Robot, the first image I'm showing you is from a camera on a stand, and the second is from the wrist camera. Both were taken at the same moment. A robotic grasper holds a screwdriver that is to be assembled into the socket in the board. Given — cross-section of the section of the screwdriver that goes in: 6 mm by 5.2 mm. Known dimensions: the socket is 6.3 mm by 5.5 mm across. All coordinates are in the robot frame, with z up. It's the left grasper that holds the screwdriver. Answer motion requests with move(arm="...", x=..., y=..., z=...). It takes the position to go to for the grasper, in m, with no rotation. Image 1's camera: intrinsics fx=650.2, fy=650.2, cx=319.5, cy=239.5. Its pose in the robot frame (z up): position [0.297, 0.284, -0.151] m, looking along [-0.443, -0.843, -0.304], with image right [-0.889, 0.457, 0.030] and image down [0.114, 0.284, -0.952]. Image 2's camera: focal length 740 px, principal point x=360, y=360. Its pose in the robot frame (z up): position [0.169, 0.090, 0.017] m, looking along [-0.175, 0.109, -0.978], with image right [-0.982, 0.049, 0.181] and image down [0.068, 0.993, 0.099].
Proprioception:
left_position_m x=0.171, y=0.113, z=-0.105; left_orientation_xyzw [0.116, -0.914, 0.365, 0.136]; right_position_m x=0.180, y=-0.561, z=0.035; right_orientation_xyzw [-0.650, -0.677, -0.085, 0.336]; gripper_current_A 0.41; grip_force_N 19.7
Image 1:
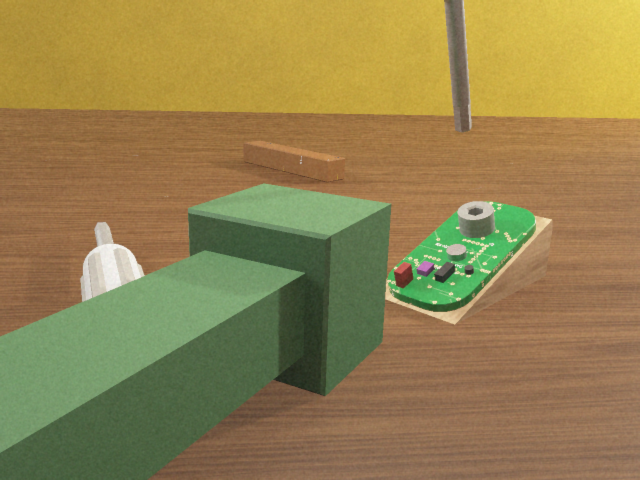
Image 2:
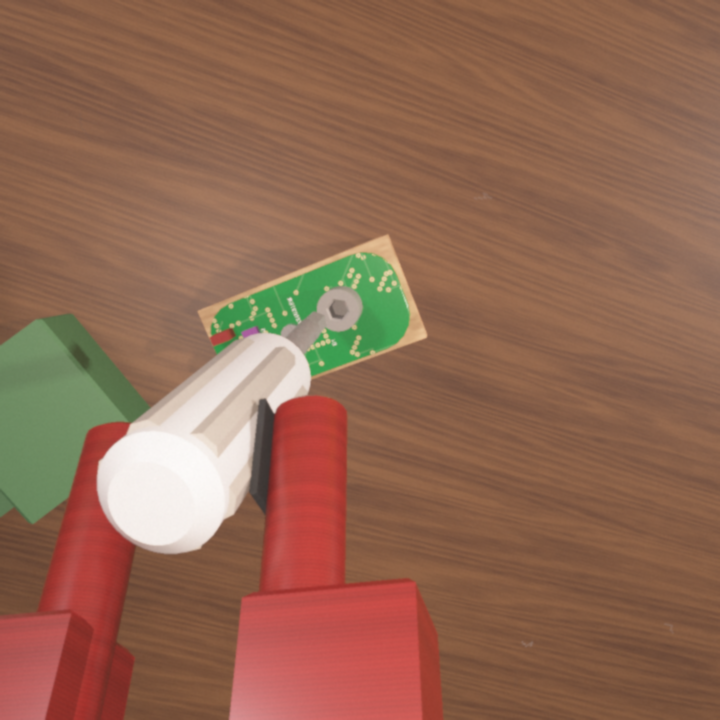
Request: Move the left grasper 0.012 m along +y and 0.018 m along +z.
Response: move(arm="left", x=0.171, y=0.125, z=-0.087)
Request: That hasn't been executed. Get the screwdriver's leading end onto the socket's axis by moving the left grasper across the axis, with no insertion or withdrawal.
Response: move(arm="left", x=0.171, y=0.115, z=-0.105)
